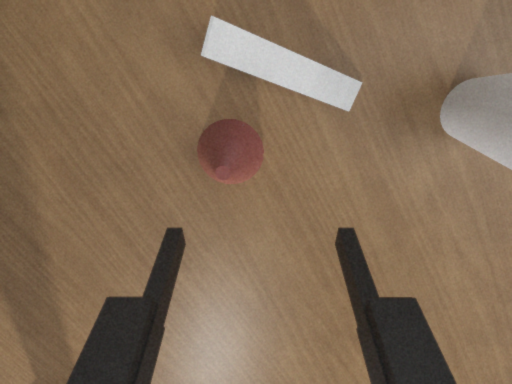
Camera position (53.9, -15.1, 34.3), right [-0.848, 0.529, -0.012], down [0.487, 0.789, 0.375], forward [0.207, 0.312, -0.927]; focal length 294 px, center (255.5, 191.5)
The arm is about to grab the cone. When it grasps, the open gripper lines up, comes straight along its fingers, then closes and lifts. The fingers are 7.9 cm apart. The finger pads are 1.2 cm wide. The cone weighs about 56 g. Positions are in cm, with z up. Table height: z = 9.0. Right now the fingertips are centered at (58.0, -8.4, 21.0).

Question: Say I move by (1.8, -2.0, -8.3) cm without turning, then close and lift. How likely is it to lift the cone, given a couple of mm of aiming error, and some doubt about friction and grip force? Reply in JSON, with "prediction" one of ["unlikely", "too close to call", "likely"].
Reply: {"prediction": "likely"}

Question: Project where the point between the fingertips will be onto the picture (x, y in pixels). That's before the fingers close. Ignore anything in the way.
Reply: (226, 171)

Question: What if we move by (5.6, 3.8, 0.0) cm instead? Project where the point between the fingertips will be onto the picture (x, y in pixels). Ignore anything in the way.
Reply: (213, 326)

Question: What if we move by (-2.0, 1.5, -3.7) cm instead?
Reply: (299, 210)
